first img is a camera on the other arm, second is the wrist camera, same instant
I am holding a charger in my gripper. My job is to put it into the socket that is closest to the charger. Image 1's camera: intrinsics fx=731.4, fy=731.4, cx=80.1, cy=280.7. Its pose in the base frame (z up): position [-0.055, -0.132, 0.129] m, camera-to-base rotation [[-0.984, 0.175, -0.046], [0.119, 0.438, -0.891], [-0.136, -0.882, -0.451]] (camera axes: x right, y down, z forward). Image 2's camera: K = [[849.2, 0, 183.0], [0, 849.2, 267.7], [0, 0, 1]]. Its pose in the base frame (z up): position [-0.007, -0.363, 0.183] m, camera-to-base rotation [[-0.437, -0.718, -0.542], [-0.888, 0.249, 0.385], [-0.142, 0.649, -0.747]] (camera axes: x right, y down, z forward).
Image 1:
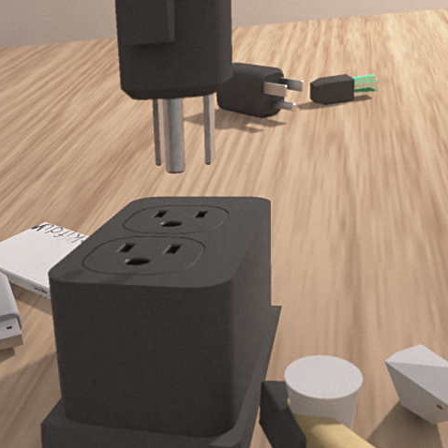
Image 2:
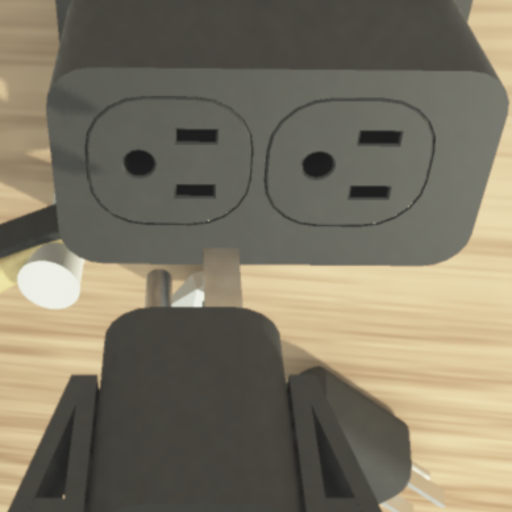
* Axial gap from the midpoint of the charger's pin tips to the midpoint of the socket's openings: 21.7 mm
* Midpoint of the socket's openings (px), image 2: [169, 164]
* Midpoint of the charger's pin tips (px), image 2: [191, 276]
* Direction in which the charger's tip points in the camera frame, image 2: [0.00, -0.66, 0.75]
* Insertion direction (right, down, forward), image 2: [0.00, -0.66, 0.75]
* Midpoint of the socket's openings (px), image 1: [143, 254]
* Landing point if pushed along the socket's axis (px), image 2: [190, 205]
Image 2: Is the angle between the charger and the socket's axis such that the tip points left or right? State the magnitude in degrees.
0 degrees
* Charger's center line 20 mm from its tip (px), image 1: [177, 84]
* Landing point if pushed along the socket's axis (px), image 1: [184, 250]
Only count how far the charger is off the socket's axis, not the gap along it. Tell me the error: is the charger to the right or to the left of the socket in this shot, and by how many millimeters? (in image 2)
To the right, 4.3 millimeters
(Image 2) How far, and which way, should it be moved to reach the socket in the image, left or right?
4.3 mm left
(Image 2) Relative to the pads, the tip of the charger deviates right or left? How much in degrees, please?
0 degrees
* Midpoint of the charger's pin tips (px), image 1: [181, 167]
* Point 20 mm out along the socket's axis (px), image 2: [167, 228]
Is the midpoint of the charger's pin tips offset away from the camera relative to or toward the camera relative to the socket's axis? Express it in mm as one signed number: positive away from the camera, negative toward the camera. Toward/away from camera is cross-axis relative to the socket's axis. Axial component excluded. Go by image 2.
+9.8
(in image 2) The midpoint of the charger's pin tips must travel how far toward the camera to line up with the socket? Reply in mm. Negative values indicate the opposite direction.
+9.8
